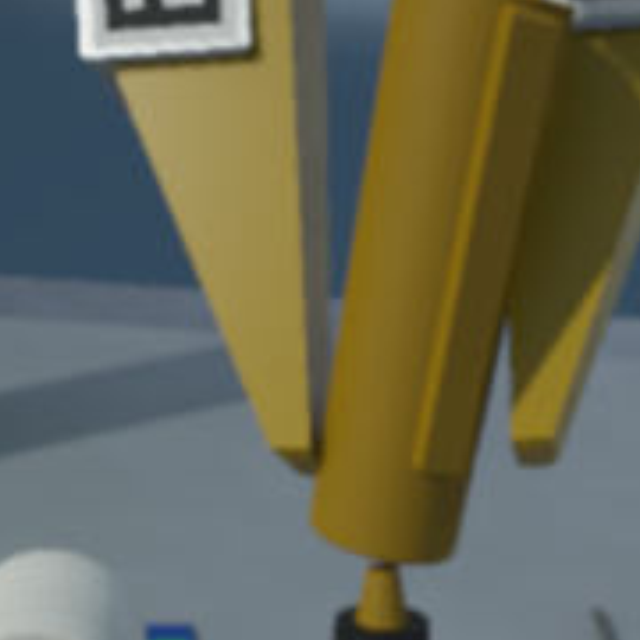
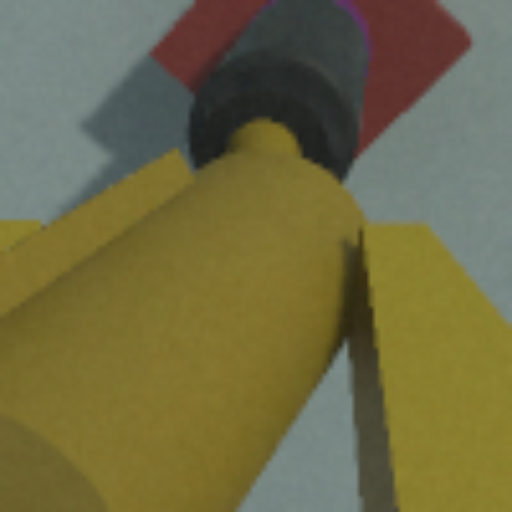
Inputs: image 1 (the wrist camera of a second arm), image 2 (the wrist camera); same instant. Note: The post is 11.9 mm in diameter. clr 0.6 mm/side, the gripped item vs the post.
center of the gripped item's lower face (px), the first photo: (382, 536)
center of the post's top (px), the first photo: (383, 567)
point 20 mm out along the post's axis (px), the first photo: (387, 373)
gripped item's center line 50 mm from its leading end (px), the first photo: (482, 17)
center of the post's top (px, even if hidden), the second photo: (255, 174)
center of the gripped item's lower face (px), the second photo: (265, 259)
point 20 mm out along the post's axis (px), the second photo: (226, 245)
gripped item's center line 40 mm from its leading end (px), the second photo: (65, 465)
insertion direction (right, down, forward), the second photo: [0.16, -0.34, 0.93]
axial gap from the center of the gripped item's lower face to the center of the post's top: 1.5 mm
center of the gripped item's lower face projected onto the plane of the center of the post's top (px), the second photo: (267, 254)
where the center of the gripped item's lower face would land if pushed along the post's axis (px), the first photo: (382, 549)
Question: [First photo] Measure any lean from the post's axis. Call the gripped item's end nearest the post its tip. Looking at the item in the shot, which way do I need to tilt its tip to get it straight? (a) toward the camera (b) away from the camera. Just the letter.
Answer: a
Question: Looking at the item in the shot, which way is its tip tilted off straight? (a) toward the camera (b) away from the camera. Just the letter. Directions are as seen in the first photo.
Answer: b
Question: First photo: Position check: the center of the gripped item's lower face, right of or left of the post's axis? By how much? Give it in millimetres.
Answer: left, 0.2 mm
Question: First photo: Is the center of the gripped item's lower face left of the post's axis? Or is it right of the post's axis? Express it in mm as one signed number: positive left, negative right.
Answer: 0.2
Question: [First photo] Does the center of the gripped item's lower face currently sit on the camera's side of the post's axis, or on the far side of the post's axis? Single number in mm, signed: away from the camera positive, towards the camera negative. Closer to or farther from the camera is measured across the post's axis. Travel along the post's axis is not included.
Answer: 6.2
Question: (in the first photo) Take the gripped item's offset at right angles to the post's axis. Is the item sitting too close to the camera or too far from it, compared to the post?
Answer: Too far
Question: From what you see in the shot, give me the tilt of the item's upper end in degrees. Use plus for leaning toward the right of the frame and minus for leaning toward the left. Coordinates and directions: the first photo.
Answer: 9°
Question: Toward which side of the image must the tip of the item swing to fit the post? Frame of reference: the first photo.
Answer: Right
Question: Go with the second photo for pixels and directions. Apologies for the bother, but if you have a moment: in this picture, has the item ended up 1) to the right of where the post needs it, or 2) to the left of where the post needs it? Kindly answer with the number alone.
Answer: 1
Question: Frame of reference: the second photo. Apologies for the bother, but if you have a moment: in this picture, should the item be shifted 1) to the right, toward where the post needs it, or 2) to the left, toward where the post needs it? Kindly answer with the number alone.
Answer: 2
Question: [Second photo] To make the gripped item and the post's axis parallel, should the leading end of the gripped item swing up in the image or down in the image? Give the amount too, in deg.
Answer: 0°
